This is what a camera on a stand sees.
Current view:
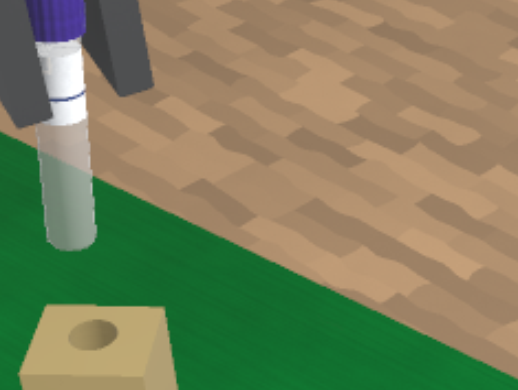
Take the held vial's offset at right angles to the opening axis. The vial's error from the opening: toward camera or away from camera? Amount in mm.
Away from camera, 2.2 mm.

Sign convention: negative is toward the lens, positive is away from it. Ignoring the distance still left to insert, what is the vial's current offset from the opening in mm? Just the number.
2.2

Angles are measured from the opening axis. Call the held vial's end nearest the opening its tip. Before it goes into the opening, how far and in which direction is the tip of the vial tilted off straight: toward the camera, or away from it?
6° toward the camera

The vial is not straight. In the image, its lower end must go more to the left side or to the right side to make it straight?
right

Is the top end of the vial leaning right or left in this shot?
Right.

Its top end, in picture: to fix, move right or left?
left
